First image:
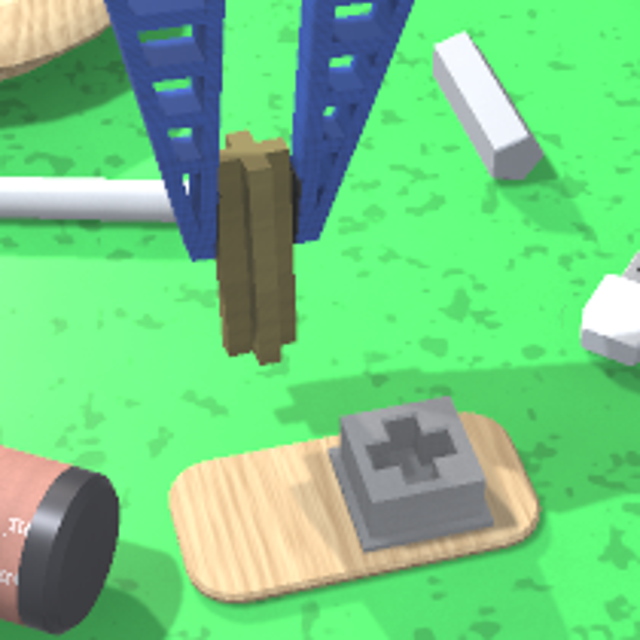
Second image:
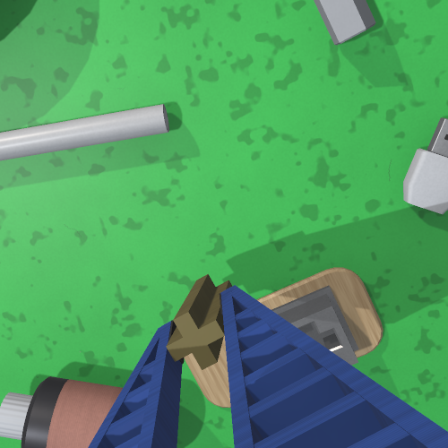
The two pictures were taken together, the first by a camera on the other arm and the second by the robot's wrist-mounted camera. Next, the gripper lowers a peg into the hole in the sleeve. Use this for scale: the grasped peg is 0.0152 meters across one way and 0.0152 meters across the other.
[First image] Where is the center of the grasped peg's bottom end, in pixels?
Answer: (260, 343)

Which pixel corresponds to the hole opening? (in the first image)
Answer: (412, 447)

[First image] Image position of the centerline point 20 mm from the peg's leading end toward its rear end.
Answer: (255, 264)

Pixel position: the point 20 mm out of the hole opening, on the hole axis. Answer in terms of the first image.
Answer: (417, 379)

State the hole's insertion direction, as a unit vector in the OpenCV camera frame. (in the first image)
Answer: [-0.01, 0.66, 0.75]

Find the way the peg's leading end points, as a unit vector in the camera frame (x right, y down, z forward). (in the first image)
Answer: [0.02, 0.76, 0.65]

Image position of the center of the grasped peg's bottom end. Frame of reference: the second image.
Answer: (213, 296)

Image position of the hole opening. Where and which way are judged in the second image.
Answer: (314, 347)

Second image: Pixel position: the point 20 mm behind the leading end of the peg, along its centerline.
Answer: (206, 312)

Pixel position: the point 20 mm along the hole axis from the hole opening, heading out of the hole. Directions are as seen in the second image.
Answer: (323, 377)

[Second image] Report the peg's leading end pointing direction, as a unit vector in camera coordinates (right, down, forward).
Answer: [0.12, -0.09, 0.99]

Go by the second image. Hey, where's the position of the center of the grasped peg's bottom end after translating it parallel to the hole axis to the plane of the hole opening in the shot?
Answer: (213, 292)

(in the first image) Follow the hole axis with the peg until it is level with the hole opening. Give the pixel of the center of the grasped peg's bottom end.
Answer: (260, 353)

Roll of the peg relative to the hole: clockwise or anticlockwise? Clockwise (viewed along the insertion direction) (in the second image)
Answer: Anticlockwise

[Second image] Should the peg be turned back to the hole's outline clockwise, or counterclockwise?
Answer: clockwise

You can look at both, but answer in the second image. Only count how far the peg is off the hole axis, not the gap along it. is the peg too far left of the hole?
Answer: yes

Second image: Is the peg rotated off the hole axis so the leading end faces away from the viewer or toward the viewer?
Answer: Away

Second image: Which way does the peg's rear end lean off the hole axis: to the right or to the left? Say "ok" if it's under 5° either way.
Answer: ok

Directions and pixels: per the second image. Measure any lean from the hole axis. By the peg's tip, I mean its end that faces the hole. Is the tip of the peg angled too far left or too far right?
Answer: Too far right

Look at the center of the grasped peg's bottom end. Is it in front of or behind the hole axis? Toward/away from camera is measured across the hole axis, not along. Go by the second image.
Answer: In front

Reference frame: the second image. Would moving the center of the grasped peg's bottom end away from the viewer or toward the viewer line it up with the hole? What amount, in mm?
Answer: 24.3 mm away
